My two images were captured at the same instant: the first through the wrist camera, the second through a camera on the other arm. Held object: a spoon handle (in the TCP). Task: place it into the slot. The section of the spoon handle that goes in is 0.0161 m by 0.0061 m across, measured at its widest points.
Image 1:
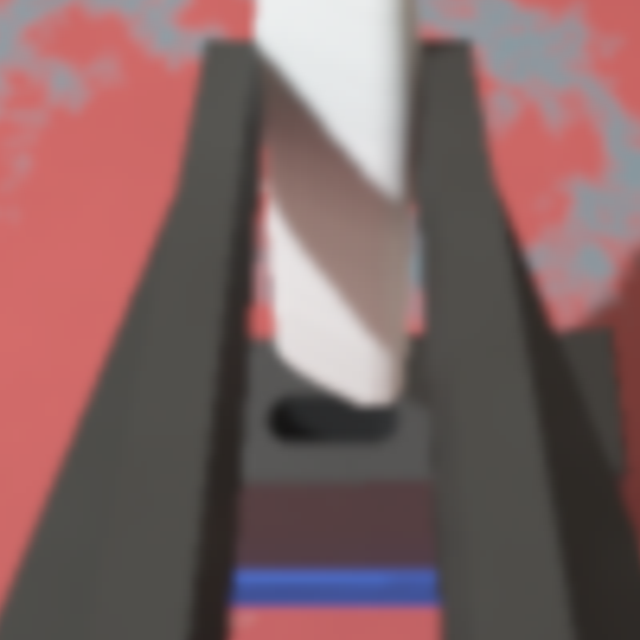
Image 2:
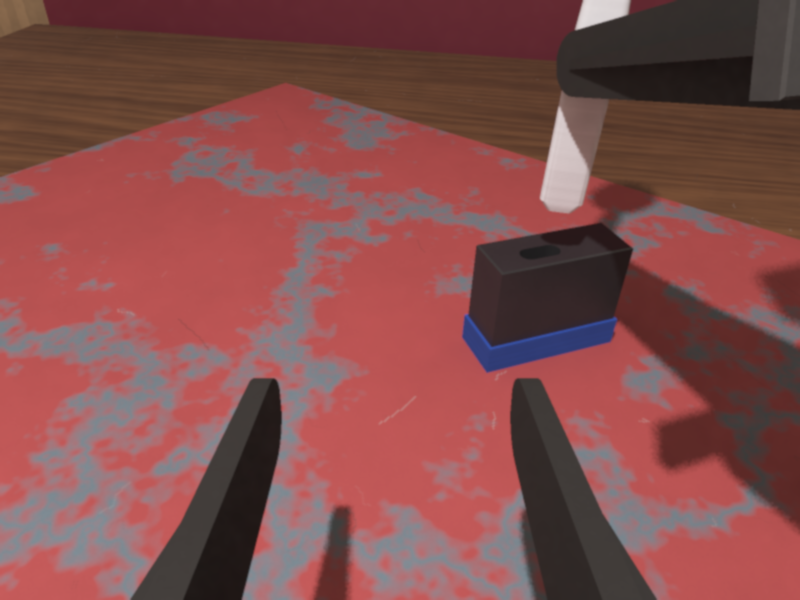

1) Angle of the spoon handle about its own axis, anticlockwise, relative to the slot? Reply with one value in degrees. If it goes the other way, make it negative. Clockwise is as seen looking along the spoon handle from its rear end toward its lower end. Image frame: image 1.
-31

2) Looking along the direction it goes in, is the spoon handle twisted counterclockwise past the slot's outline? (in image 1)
No.
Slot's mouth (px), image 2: (540, 252)
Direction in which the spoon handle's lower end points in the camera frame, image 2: [-0.06, 0.81, 0.59]

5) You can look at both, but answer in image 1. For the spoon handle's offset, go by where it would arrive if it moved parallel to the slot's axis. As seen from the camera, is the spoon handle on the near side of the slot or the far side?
near

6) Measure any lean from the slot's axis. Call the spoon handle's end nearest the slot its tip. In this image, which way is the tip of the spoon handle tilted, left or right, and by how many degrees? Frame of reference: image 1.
Left, 2 degrees

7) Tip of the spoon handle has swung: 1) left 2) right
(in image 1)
1
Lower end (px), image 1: (340, 377)
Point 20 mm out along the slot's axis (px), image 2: (548, 208)
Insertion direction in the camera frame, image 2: [-0.03, 0.80, 0.60]
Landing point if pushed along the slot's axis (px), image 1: (346, 449)
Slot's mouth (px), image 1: (333, 419)
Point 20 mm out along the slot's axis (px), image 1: (326, 350)
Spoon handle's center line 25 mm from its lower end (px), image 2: (573, 147)
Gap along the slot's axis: 0.0213 m
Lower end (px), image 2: (559, 210)
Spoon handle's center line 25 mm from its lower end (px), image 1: (339, 272)

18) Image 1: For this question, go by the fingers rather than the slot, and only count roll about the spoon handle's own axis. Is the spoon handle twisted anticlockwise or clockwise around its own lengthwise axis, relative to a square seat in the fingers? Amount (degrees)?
31° clockwise
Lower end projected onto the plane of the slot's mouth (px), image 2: (549, 257)

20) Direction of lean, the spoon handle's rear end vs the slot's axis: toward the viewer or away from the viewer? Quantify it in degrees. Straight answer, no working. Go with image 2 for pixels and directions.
1° away

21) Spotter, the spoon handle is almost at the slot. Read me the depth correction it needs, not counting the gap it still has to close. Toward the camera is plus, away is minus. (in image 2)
-2.6 mm

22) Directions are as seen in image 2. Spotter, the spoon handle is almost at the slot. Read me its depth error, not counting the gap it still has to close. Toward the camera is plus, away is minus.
+2.6 mm

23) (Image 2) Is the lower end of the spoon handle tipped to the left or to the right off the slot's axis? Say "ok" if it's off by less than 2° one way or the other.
ok
